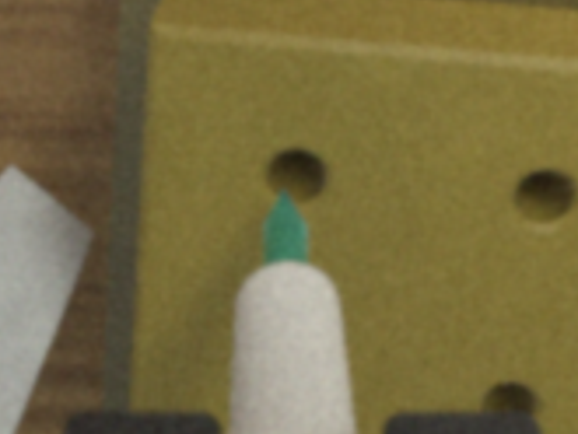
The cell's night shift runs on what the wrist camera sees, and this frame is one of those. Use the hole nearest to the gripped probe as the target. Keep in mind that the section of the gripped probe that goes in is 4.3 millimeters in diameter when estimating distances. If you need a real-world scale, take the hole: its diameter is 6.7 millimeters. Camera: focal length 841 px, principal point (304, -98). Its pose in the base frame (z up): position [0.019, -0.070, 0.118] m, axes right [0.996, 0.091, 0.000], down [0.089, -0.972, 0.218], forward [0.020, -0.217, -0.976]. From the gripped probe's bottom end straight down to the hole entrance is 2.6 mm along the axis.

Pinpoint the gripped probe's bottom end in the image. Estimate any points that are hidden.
(283, 192)

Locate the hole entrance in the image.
(296, 180)

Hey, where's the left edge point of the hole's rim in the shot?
(265, 179)

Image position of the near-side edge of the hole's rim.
(297, 152)

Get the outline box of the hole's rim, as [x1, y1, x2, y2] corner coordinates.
[265, 152, 326, 207]

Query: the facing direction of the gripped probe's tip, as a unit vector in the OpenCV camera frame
[-0.05, -0.22, 0.97]

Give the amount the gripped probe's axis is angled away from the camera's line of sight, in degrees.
32 degrees

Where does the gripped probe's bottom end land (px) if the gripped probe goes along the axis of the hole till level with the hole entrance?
(283, 179)

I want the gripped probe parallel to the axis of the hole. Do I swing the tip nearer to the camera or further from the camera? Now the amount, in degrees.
0 degrees

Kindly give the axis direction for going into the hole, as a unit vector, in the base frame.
[0.00, 0.00, -1.00]

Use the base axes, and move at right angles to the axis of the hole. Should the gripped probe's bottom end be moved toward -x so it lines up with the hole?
No

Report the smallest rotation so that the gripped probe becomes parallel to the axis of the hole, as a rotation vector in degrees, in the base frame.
[0, -3, 0]

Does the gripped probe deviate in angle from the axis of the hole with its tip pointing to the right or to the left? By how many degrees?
Left, 3 degrees

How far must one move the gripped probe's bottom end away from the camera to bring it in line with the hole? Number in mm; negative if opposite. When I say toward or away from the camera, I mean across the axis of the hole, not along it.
0.0
